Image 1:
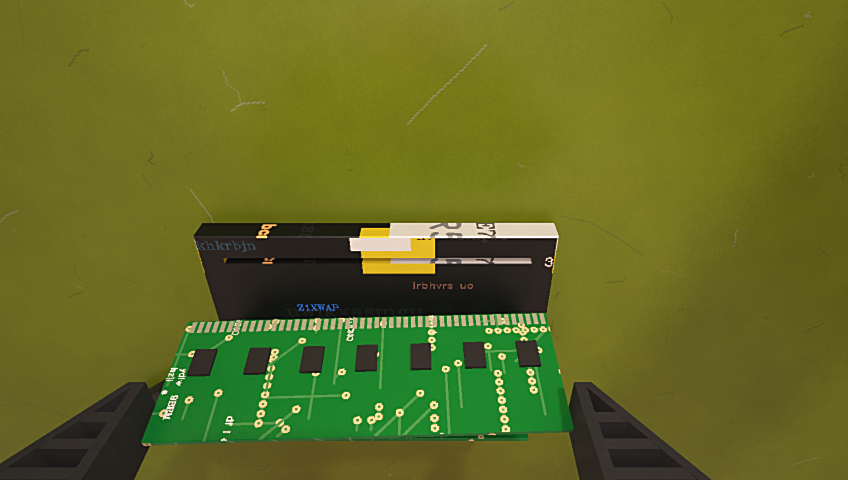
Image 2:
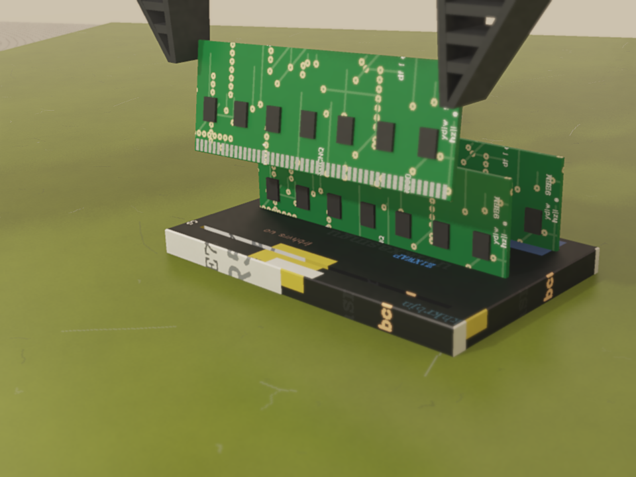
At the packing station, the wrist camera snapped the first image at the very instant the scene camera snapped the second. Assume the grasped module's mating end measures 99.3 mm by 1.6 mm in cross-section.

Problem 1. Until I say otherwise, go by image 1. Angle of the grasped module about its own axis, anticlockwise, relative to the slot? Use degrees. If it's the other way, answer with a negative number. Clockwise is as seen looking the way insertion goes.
0
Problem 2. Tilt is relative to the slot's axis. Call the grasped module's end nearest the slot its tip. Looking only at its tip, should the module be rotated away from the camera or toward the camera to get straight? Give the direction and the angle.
Away from the camera, 9°
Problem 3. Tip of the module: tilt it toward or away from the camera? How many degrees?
Away, 9°
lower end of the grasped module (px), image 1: (369, 318)
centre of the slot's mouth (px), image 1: (378, 260)
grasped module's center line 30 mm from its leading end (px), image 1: (361, 419)
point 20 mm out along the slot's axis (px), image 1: (371, 301)
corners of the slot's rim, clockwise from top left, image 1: (230, 258), (525, 258), (524, 263), (231, 263)
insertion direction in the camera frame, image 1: [0.00, -0.55, 0.83]
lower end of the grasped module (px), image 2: (309, 173)
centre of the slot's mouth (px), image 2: (312, 262)
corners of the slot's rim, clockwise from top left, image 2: (203, 228), (208, 227), (445, 304), (441, 306)
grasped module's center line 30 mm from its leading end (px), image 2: (315, 65)
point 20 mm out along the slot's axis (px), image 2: (310, 197)
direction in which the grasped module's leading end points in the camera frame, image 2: [-0.06, 0.98, 0.21]
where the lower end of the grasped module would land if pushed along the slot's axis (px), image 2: (312, 262)
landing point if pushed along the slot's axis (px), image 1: (378, 260)
